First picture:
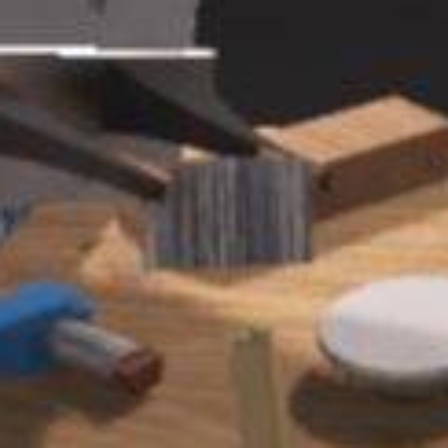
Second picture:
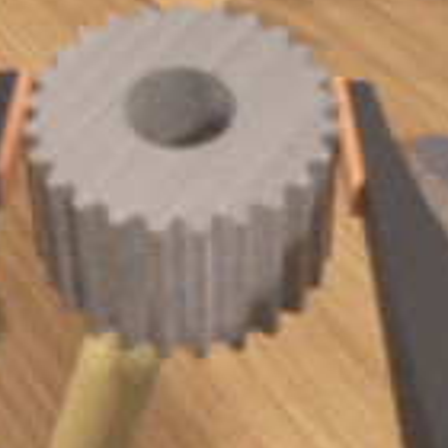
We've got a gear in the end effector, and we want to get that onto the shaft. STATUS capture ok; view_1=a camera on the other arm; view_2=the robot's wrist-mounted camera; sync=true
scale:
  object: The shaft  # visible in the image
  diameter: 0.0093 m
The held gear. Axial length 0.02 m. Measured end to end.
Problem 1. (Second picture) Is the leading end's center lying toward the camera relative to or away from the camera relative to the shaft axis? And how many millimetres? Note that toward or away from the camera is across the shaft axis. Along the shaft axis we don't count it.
Toward, 0.6 mm

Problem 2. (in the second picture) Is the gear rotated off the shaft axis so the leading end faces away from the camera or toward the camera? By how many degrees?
Away, 22°

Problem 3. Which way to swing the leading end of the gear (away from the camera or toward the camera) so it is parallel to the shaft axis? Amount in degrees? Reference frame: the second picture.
Toward, 22°
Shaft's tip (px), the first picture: [249, 333]
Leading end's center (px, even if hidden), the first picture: [228, 266]
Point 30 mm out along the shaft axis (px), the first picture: [232, 194]
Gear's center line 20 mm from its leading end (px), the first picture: [224, 163]
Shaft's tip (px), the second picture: [128, 334]
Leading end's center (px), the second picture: [183, 234]
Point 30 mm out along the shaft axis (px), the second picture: [203, 109]
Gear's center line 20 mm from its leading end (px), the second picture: [179, 106]
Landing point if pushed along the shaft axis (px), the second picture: [146, 344]
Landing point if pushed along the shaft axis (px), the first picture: [237, 335]
